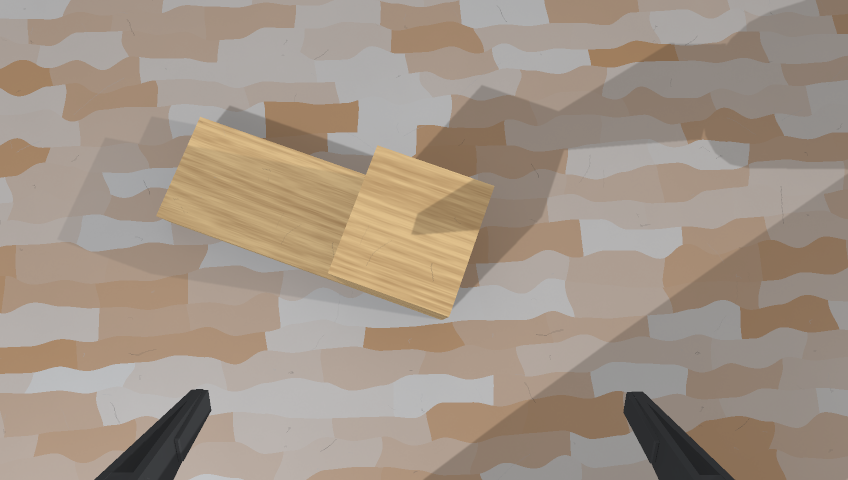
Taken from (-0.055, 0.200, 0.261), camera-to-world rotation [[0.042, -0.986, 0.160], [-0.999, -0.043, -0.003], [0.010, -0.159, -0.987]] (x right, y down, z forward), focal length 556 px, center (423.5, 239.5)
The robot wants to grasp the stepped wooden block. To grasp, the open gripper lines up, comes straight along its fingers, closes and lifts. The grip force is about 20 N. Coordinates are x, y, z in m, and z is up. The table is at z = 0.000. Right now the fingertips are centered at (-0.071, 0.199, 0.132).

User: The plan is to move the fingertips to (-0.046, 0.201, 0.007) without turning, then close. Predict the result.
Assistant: A finger catches its edge, and pushes it aside.

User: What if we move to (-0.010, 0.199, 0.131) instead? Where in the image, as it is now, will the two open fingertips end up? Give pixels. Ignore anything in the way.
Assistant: (238, 139) and (618, 142)

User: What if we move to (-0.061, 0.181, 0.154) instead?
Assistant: (267, 362) and (761, 365)

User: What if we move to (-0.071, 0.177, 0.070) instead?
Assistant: (344, 379) and (622, 381)

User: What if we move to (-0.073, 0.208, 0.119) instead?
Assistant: (191, 398) and (569, 400)

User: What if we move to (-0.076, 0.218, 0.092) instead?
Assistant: (194, 399) and (511, 400)
